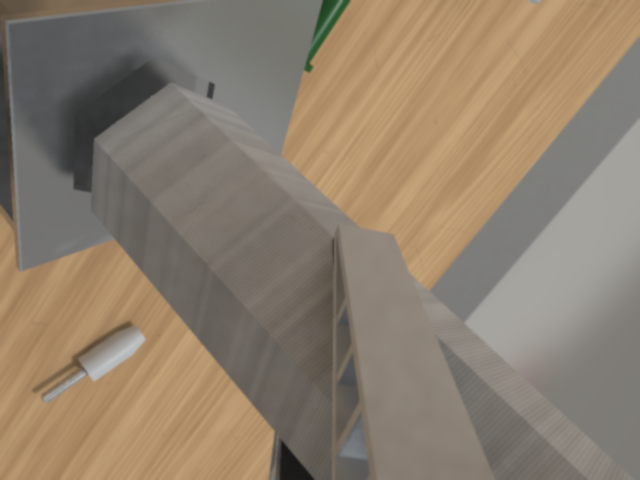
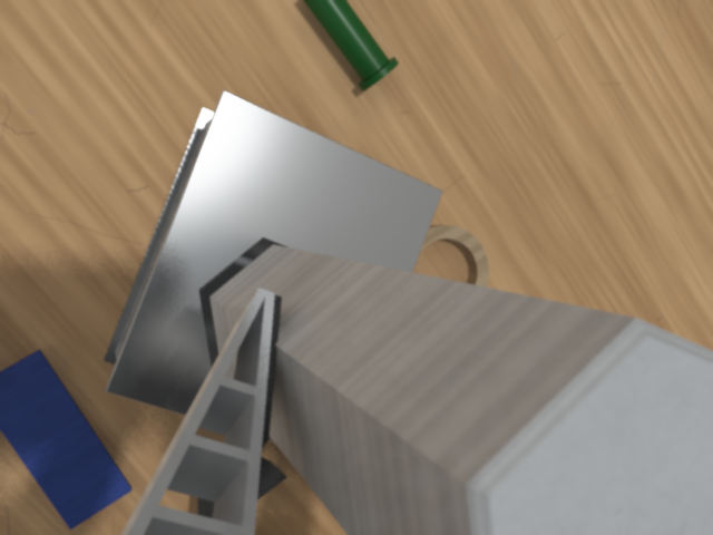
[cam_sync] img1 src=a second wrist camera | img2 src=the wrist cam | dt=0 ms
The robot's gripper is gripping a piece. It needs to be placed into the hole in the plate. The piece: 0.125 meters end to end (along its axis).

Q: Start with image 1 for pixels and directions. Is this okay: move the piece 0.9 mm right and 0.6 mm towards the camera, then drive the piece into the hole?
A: Yes. It's already straight, so go ahead.
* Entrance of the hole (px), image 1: [146, 135]
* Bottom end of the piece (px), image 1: [158, 153]
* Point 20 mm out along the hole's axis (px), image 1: [197, 189]
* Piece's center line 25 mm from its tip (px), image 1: [226, 224]
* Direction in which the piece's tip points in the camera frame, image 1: [-0.65, -0.63, 0.42]
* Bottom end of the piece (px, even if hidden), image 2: [283, 322]
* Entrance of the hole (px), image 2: [274, 316]
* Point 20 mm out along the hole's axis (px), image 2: [295, 329]
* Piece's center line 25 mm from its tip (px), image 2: [313, 340]
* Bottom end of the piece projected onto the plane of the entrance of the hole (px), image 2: [278, 319]
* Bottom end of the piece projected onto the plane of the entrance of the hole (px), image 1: [144, 139]
